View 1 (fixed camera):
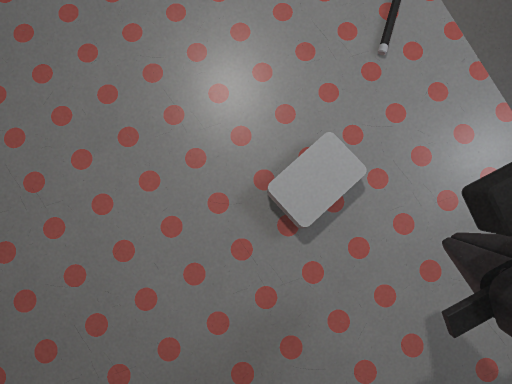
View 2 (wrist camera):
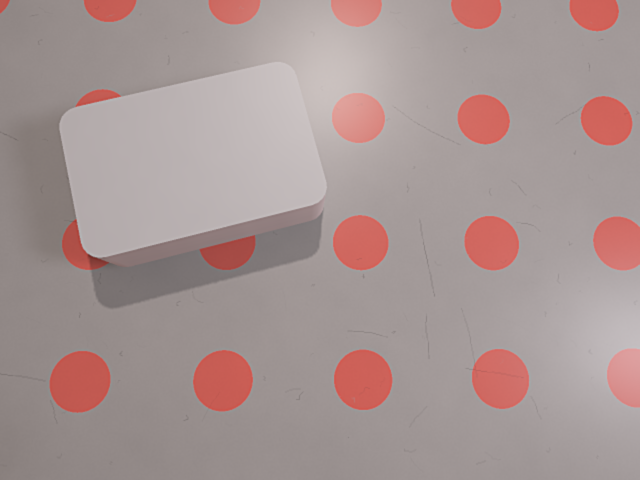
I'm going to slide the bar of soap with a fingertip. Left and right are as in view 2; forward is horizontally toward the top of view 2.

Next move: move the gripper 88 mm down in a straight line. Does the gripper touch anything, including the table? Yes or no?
No
